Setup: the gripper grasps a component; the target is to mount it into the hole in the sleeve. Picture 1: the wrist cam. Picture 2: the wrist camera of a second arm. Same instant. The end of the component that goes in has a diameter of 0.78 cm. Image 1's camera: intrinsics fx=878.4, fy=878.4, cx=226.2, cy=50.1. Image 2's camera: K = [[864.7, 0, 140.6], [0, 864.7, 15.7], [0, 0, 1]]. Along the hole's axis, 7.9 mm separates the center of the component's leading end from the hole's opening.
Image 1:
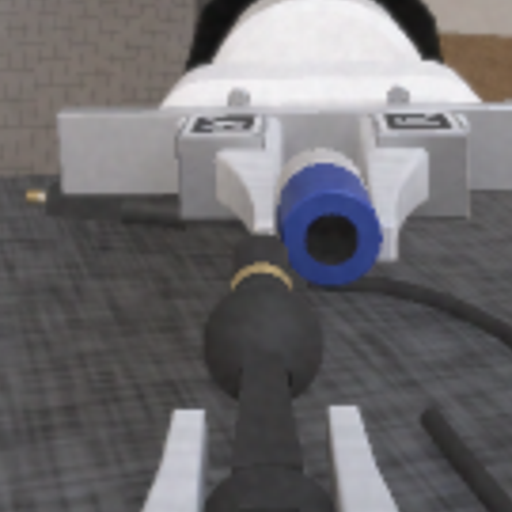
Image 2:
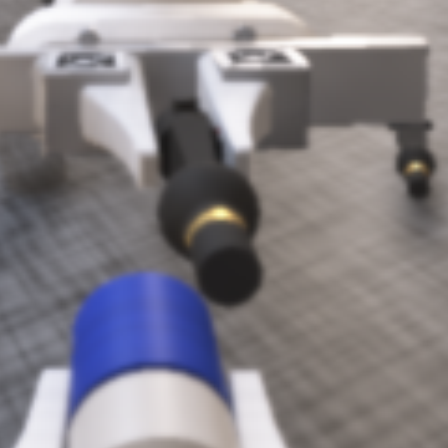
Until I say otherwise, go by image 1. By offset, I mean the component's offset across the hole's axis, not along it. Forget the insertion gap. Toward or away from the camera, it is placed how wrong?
Too much toward the camera
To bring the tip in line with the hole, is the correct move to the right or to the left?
Right
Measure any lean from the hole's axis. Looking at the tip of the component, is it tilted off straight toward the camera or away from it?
Toward
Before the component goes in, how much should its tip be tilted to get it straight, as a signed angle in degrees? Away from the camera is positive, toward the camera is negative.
+8°
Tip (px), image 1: (260, 256)
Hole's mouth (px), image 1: (331, 239)
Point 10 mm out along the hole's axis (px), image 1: (338, 267)
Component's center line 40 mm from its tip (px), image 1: (267, 478)
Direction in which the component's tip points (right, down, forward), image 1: [0.02, -0.30, 0.95]
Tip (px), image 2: (230, 277)
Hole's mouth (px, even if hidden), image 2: (142, 331)
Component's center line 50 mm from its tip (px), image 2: (186, 145)
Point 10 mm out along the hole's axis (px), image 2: (138, 276)
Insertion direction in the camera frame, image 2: [0.05, 0.29, -0.95]
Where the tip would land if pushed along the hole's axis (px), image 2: (241, 320)
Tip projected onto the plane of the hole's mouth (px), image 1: (259, 235)
